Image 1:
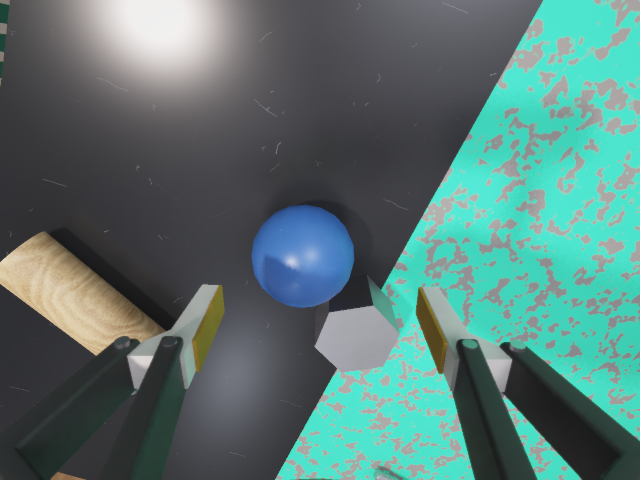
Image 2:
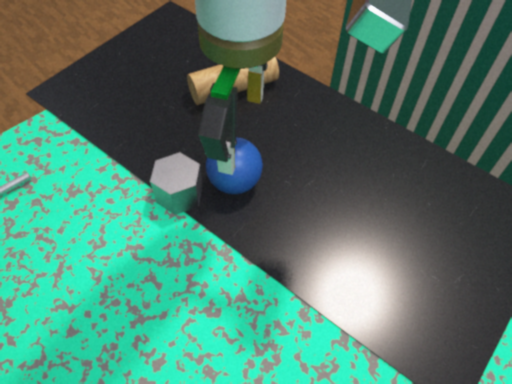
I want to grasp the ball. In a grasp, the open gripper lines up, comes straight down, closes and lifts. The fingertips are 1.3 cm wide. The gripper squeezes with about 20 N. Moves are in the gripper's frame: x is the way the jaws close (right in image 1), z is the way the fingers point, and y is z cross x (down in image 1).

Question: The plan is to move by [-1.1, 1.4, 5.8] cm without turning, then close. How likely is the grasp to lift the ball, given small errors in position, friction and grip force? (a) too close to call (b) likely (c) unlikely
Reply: a

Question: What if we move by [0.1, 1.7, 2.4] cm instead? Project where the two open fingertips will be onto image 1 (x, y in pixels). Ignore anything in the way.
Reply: [240, 303] and [405, 304]

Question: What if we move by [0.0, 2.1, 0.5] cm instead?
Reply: [230, 331] and [409, 333]

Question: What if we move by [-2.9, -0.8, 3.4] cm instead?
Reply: [178, 247] and [344, 248]

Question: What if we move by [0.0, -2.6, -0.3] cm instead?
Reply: [215, 245] and [425, 247]
